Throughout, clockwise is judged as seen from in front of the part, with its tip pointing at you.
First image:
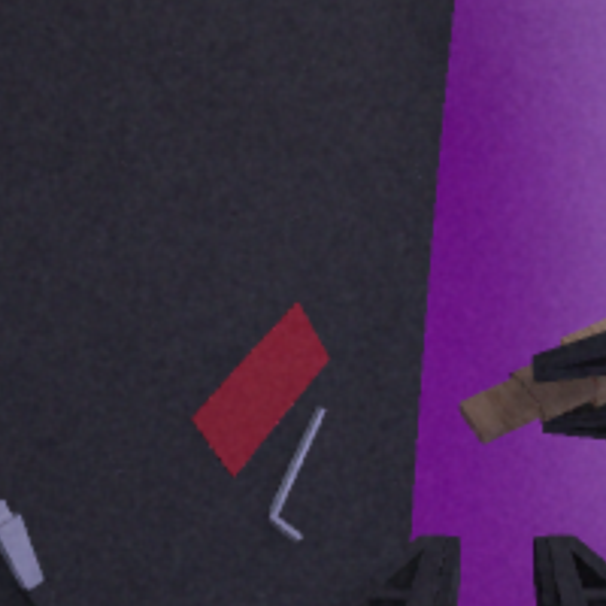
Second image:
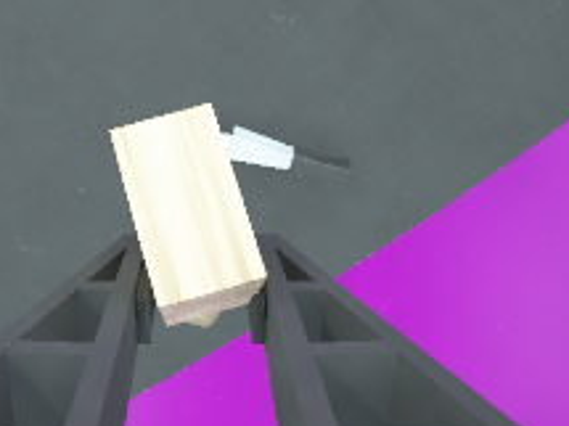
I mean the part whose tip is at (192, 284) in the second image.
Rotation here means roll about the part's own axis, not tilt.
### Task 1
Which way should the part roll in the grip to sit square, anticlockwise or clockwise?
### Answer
Anticlockwise
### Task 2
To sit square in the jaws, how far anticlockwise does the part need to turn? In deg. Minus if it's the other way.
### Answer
16.3
